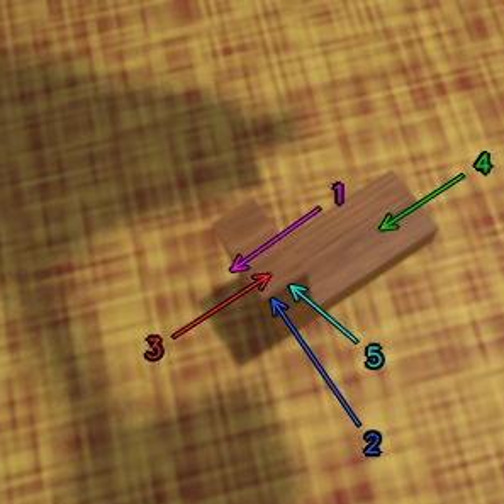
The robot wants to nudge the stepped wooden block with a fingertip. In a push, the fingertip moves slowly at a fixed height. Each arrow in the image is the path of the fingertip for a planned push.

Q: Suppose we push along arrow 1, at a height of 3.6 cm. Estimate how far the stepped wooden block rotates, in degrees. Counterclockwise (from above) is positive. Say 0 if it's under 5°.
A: 14
